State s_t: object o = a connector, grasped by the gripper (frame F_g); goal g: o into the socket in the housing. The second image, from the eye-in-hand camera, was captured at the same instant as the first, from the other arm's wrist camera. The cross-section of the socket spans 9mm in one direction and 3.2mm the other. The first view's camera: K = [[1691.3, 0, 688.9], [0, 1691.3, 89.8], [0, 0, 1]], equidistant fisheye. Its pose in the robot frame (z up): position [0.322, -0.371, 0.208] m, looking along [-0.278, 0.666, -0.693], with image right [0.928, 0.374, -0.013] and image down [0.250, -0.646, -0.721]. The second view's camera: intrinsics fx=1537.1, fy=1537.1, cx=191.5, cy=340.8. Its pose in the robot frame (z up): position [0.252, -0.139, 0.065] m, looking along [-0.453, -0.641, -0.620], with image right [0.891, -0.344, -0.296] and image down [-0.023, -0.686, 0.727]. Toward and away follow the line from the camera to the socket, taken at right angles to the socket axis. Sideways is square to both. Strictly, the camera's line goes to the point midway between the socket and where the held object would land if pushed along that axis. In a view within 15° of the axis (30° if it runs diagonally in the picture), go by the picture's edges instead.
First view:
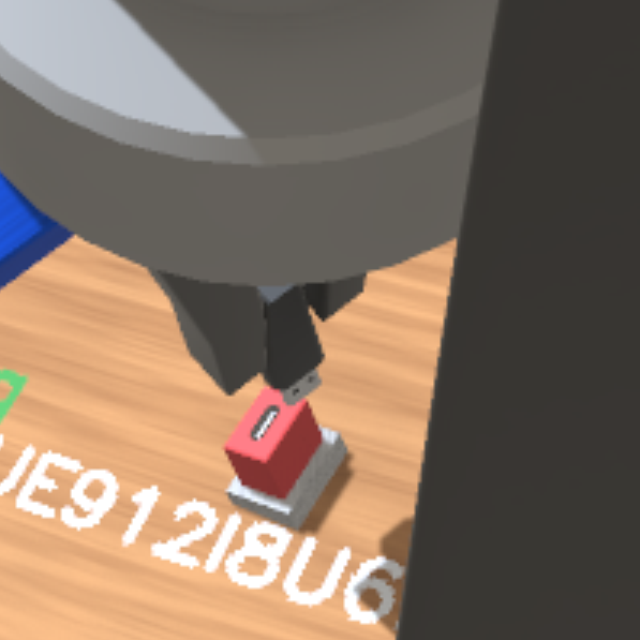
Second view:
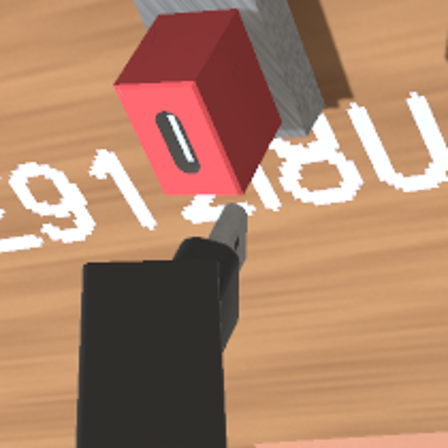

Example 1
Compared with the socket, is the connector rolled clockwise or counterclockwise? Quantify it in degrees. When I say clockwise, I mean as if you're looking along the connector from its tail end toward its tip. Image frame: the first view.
clockwise, 20 deg
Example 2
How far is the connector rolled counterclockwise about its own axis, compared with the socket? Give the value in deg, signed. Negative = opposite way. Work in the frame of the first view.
-20
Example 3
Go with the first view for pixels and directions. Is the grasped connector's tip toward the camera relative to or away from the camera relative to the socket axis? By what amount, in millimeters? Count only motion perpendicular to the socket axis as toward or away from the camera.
toward, 10.0 mm
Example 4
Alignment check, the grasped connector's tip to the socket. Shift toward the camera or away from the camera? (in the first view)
away
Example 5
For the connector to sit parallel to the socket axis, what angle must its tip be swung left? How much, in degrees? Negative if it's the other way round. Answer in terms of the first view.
-2
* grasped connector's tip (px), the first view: (303, 393)
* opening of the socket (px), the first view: (264, 422)
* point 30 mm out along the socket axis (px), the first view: (219, 322)
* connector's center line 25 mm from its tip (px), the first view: (271, 303)
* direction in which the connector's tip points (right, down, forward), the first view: [0.06, 0.75, 0.66]
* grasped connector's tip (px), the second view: (235, 231)
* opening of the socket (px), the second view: (178, 143)
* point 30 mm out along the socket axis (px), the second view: (63, 340)
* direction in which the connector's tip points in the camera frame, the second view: [0.36, -0.71, 0.61]
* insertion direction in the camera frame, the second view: [0.37, -0.73, 0.58]
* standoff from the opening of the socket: 14.6 mm
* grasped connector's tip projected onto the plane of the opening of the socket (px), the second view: (285, 137)
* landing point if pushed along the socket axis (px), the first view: (323, 440)
